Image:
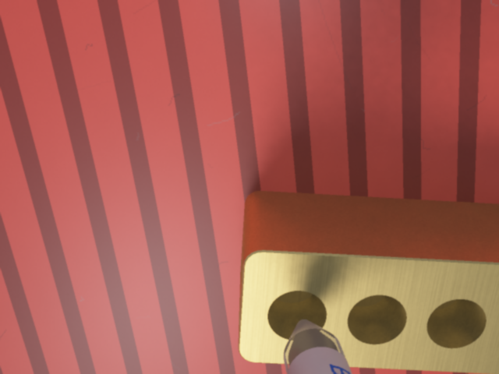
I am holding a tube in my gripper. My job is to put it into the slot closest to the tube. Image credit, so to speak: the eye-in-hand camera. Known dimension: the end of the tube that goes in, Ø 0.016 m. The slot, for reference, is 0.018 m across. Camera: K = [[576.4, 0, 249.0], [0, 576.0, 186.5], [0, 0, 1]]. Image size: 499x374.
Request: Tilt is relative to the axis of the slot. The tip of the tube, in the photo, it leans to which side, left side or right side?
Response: left
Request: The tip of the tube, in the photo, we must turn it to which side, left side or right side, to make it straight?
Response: right
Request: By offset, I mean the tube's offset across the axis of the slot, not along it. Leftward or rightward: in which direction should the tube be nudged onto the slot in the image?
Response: Leftward
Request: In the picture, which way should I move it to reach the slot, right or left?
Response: left
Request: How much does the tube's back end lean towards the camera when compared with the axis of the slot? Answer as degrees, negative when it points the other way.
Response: 3
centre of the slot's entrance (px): [297, 316]
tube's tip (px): [303, 325]
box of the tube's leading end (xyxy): [297, 319, 310, 331]
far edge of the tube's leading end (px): [304, 331]
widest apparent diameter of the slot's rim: 60 px
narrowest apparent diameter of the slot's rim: 50 px
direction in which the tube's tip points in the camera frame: [-0.08, -0.32, 0.95]
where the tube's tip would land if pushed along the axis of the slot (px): [302, 315]
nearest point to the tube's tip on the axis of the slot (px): [298, 326]
